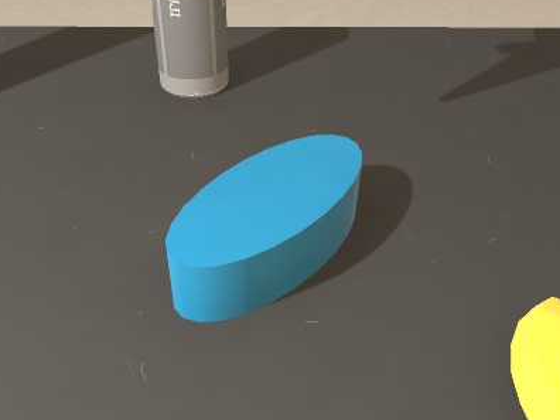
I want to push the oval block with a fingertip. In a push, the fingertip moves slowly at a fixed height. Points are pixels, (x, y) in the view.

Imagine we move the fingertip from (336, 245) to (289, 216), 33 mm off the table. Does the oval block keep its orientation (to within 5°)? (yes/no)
yes
